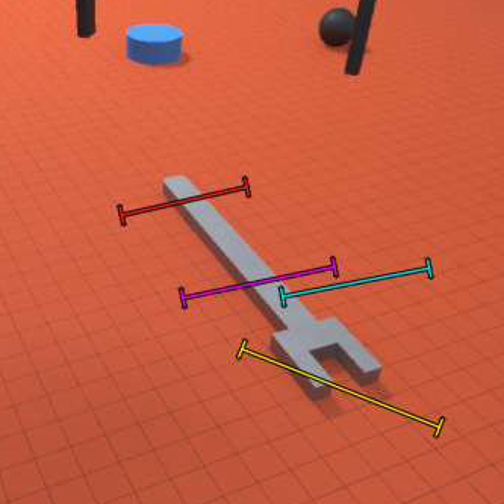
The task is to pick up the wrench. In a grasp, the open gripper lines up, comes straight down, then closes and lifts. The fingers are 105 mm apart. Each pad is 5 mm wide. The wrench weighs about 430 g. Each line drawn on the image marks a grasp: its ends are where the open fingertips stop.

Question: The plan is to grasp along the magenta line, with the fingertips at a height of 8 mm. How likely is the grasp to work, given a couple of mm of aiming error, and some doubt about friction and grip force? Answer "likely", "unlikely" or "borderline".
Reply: likely
